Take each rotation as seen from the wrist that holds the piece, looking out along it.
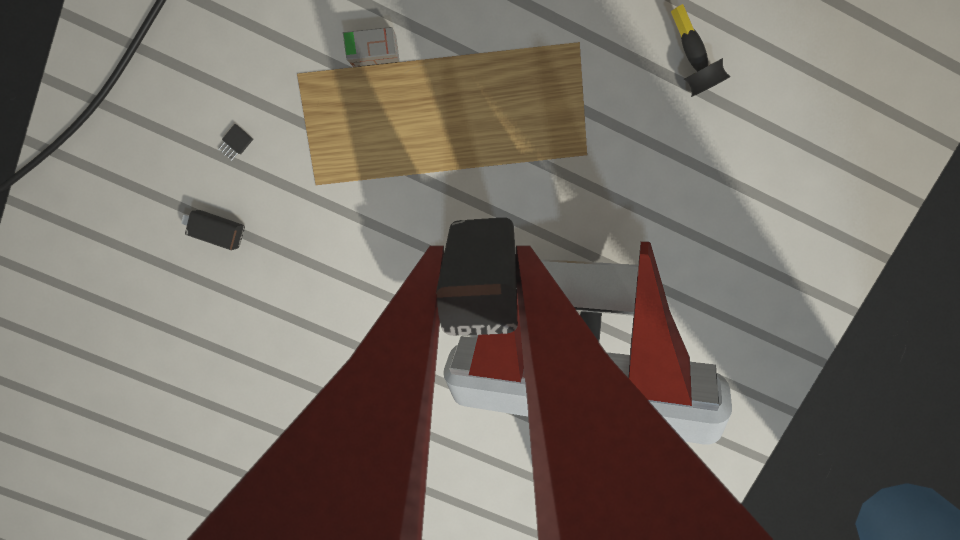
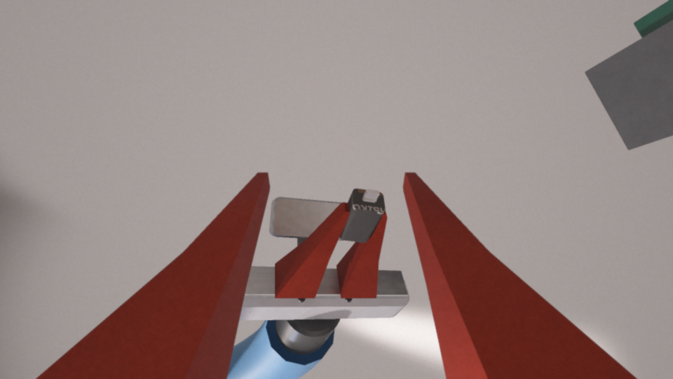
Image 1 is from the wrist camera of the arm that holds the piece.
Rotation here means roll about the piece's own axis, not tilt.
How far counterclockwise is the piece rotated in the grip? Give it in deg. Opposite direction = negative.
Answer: +6
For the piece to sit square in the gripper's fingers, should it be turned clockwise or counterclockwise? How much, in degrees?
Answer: Clockwise, 6 degrees
